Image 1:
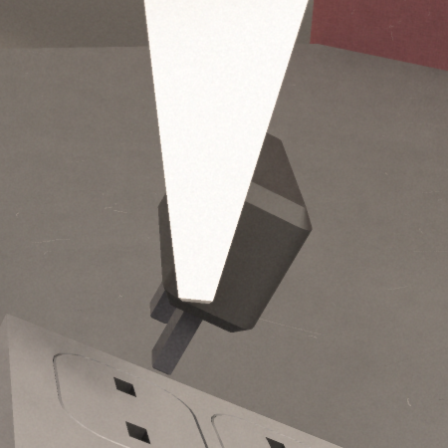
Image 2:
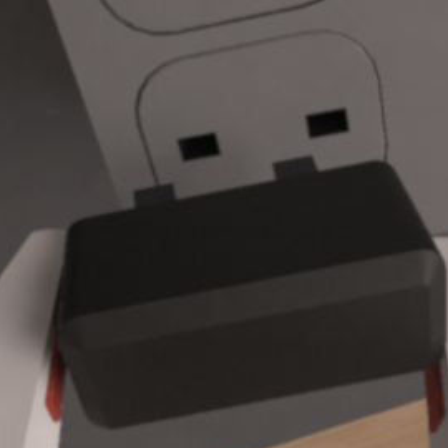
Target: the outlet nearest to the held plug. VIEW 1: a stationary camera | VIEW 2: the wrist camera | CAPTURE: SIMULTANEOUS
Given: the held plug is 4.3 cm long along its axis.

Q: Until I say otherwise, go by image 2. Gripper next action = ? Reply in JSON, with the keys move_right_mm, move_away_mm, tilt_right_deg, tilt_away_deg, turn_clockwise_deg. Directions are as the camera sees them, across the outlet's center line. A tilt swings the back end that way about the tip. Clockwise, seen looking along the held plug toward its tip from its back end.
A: {"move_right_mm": 5.9, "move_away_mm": -1.0, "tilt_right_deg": -8, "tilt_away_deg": 3, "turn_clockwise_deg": -3}
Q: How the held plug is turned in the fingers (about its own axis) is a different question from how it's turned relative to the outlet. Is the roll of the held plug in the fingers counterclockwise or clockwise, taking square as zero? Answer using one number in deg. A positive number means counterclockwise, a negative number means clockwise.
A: +10
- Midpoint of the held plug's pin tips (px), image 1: [158, 338]
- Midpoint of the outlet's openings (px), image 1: [131, 408]
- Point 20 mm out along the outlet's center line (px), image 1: [175, 320]
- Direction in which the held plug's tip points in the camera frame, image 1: [-0.48, 0.84, 0.26]
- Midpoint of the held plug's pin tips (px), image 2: [224, 182]
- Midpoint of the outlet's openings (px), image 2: [262, 135]
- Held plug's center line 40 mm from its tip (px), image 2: [257, 343]
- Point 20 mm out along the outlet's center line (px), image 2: [262, 200]
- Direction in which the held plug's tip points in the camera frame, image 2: [-0.09, -0.61, 0.79]
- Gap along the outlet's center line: 14 mm
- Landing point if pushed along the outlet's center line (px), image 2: [227, 139]
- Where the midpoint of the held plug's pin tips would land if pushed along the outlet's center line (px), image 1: [129, 397]
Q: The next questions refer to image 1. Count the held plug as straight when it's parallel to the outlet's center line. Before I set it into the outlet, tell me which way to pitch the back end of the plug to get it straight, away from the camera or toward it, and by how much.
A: Away from the camera by 8°
